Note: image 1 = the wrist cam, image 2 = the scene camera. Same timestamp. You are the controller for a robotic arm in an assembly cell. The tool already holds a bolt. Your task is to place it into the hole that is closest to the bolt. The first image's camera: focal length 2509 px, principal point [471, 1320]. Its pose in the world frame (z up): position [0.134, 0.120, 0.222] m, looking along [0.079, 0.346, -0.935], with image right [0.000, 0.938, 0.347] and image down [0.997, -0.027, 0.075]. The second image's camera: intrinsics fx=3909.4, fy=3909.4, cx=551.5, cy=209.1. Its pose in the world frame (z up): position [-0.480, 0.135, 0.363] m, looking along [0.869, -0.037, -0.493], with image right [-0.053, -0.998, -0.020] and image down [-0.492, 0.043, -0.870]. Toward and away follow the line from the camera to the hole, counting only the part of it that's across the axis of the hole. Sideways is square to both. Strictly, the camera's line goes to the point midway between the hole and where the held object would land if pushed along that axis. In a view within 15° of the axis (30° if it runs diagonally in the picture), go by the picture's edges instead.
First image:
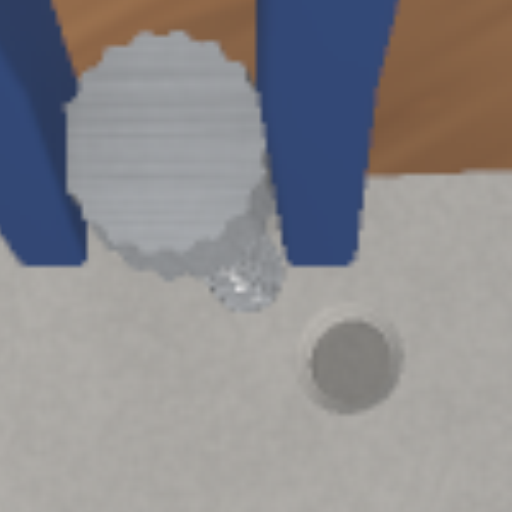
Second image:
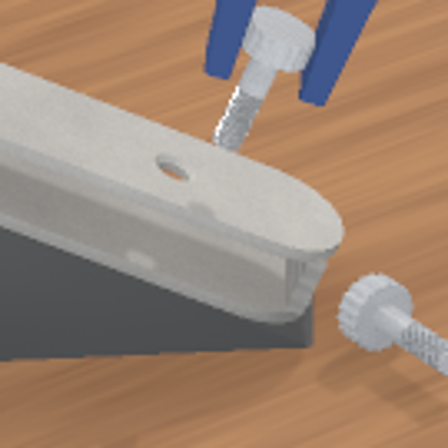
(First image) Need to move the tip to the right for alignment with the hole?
yes
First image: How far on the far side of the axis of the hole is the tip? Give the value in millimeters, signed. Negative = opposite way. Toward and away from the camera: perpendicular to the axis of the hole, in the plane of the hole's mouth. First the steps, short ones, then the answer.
The first image: tip at [247, 275], hole at [348, 357]
The second image: tip at [225, 143], hole at [175, 167]
Let g be the gap along the axis, d the offset away from the first image's camera, and s the offset to the right in the first image
s ≈ -3.1 mm
In the first image it looks 7.4 mm out along the axis: 0.32 g + 0.95 d + 0.02 s = 7.4
In the second image it looks 7.1 mm out along the axis: 0.89 g - 0.35 d - 0.3 s = 7.1
Solving: g = 8.8 mm, d = 4.9 mm
Answer: 4.9
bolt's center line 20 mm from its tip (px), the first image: [176, 162]
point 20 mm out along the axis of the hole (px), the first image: [294, 257]
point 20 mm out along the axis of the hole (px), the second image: [224, 68]
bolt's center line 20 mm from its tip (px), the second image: [275, 42]
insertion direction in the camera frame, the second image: [-0.43, 0.80, 0.42]
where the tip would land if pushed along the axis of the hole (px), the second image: [204, 186]
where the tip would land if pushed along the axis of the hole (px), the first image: [273, 319]
